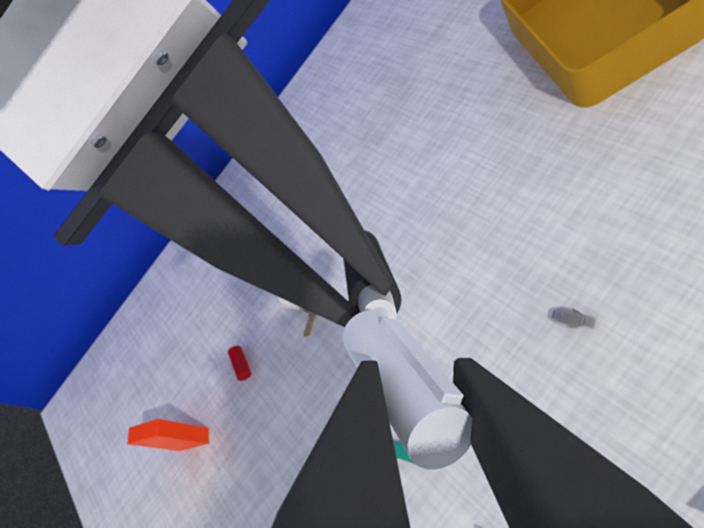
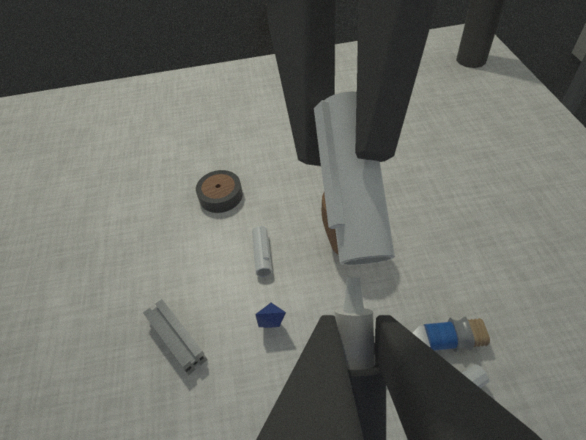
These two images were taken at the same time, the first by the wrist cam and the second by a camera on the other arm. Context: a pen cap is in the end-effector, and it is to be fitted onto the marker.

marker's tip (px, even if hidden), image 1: (382, 327)
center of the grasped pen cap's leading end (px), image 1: (367, 333)
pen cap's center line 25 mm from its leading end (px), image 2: (355, 180)
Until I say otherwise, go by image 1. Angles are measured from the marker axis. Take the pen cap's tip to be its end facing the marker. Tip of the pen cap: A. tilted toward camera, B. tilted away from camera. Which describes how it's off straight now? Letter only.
A
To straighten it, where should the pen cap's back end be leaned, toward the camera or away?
It should be leaned toward the camera.
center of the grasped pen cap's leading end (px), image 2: (367, 260)
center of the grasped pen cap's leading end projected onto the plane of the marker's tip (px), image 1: (366, 327)
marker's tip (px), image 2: (353, 277)
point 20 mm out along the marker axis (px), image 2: (353, 211)
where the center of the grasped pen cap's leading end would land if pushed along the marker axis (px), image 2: (367, 279)
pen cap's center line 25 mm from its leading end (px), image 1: (397, 376)
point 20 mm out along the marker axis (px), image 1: (390, 354)
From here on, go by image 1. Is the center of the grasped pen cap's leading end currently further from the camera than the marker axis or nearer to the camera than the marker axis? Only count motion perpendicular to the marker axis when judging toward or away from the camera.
nearer
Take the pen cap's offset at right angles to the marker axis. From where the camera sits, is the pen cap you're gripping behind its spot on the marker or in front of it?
In front
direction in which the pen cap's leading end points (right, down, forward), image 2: [0.10, 0.97, -0.24]
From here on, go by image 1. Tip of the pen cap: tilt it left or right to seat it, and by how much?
Right by 13°
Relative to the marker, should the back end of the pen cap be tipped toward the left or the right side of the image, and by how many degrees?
Toward the left side, 13 degrees
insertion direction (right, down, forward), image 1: [-0.03, -0.24, 0.97]
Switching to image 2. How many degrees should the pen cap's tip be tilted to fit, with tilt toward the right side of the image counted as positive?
-8°
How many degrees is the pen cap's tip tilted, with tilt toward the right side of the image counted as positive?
8°
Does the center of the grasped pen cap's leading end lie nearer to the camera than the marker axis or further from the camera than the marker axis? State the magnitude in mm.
nearer, 3 mm
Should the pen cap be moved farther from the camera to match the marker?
Yes
